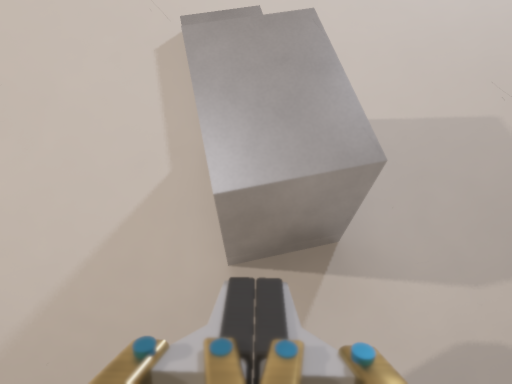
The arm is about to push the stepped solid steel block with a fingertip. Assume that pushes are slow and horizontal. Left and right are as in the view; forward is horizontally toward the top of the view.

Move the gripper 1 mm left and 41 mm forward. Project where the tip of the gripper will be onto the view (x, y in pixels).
(252, 191)

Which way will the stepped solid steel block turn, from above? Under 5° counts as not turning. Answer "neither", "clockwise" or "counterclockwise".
neither

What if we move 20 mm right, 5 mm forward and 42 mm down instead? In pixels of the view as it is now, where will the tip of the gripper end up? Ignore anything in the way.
(304, 321)

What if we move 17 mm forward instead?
(254, 257)

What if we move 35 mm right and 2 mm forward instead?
(376, 308)

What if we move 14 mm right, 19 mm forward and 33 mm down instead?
(289, 281)
